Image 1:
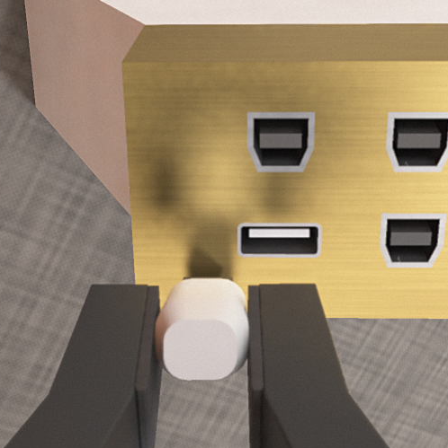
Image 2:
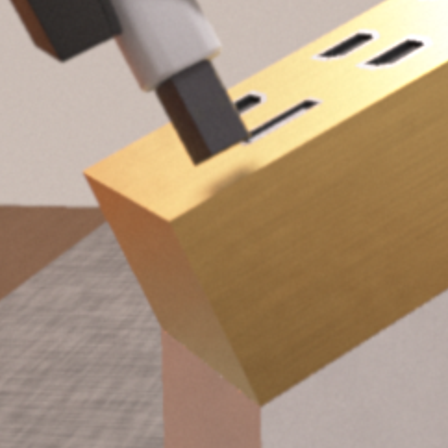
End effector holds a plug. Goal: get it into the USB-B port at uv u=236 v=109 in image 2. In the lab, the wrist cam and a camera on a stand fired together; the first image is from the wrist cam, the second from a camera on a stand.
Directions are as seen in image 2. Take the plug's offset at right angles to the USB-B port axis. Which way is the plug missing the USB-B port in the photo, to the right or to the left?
It's missing it to the left.
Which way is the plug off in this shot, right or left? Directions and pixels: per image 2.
It's off to the left.
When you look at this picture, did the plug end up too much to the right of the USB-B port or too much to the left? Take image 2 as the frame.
left
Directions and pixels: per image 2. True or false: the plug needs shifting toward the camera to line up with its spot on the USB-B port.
False
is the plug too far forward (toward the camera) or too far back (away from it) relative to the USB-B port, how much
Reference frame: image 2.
too far forward, 27.9 mm
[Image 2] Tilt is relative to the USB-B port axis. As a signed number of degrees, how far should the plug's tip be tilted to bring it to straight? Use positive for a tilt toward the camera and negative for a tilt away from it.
-18°
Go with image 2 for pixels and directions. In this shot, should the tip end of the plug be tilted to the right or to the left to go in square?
It should be tilted to the left.
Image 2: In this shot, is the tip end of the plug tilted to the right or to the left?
It's tilted to the right.
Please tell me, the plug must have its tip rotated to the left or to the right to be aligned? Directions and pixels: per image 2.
To the left.
